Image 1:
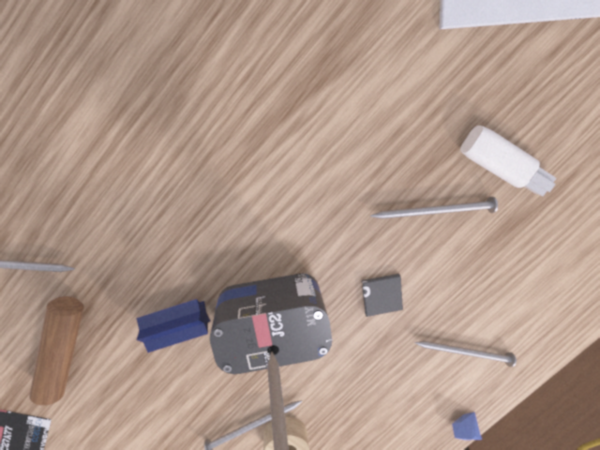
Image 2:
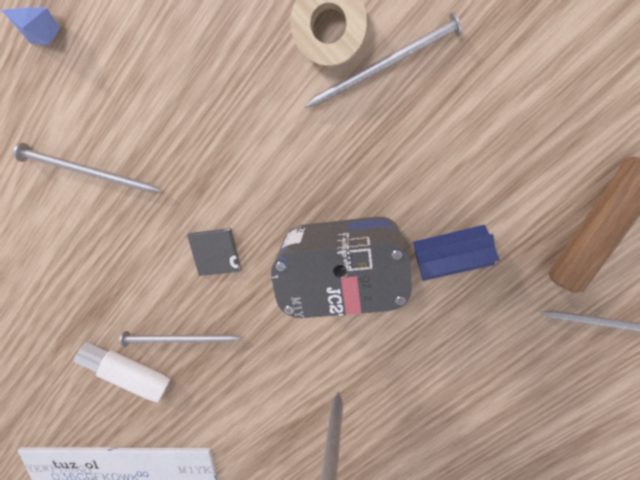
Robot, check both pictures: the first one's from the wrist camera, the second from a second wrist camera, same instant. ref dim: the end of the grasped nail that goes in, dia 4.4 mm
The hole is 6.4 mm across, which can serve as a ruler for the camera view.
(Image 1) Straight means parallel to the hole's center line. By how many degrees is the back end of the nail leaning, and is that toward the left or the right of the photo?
2°, toward the right.
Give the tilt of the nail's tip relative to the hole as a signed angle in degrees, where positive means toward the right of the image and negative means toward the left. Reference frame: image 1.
-2°
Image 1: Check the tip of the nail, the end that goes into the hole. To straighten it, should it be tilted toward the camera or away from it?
Away from it
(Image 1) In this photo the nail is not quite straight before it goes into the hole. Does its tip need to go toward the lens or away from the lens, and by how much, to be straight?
Away from the lens, 6°
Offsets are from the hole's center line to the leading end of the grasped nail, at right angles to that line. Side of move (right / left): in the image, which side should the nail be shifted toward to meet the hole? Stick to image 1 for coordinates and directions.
Right
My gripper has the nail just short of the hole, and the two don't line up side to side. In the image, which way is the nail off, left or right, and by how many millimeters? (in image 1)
Left, 1 mm
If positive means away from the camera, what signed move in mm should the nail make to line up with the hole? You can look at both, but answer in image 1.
+30 mm
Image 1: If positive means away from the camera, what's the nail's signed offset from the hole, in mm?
-30 mm
